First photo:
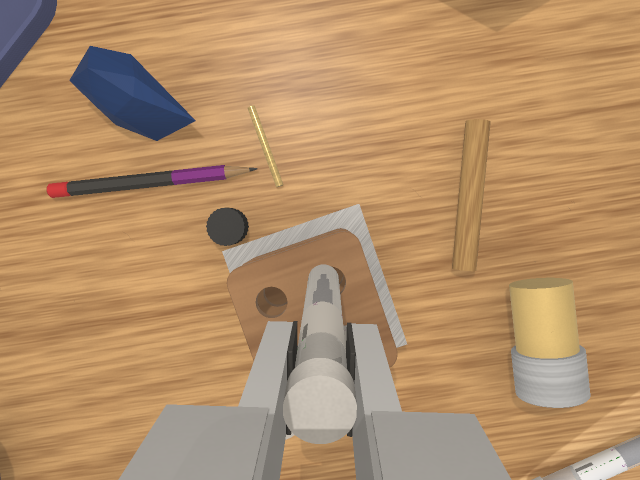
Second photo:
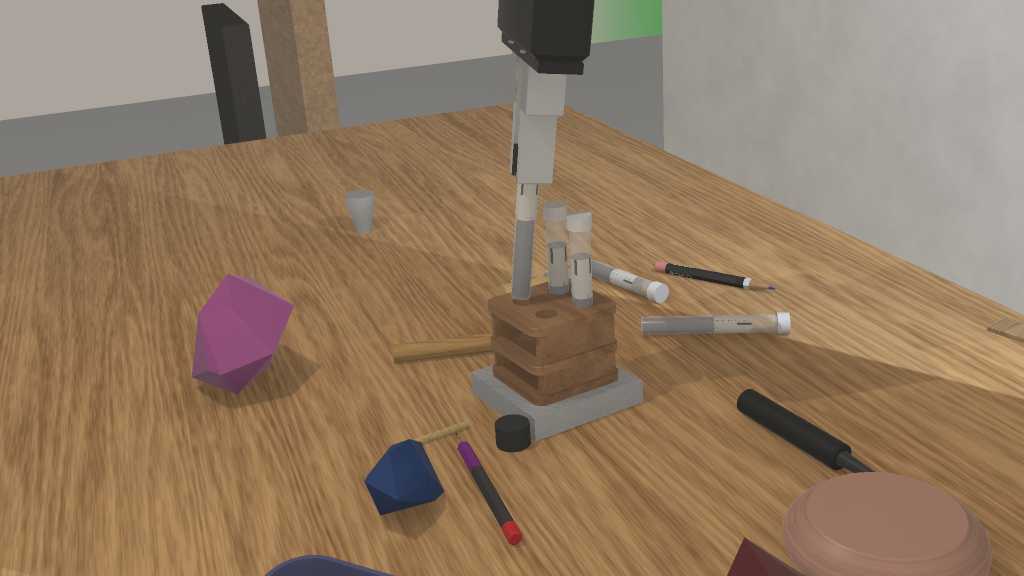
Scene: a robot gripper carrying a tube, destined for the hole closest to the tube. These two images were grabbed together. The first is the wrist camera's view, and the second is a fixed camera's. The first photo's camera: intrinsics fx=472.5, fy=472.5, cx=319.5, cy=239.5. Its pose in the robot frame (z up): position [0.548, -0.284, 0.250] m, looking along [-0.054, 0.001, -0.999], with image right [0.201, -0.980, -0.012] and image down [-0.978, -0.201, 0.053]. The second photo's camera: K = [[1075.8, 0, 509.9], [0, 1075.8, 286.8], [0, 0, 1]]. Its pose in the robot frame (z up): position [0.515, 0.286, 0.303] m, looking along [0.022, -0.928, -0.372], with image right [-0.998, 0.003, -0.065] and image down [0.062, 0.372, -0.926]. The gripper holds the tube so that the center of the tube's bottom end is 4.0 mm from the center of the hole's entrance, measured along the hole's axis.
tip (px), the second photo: [520, 296]
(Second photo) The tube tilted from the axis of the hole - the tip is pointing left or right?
left
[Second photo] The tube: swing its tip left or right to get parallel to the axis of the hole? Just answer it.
right
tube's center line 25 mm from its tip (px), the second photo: [523, 255]
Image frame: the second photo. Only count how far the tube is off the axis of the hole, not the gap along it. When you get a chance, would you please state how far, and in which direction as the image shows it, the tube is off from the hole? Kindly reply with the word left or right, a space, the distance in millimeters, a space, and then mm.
left 1.5 mm
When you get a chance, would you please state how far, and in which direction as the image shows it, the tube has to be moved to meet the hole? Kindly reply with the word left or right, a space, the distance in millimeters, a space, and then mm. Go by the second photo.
right 1.5 mm
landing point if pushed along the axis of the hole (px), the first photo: [323, 277]
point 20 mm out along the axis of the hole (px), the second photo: [521, 268]
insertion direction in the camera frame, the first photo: [0.01, -0.05, 1.00]
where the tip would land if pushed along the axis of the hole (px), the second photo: [520, 303]
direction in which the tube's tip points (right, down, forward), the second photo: [-0.06, 0.93, 0.35]
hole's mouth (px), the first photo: [330, 282]
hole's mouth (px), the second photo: [523, 300]
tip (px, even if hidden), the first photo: [323, 278]
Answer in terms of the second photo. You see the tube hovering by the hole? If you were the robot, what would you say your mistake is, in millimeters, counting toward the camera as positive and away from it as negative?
+2.9 mm
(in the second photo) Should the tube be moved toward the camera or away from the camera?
away from the camera
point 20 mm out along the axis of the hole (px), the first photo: [330, 290]
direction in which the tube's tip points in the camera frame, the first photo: [0.01, -0.18, 0.98]
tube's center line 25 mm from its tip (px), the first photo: [322, 297]
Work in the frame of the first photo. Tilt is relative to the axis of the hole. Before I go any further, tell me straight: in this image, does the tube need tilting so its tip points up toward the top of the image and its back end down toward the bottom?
No
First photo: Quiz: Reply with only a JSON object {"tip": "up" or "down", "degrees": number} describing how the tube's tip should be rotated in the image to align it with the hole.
{"tip": "down", "degrees": 7}
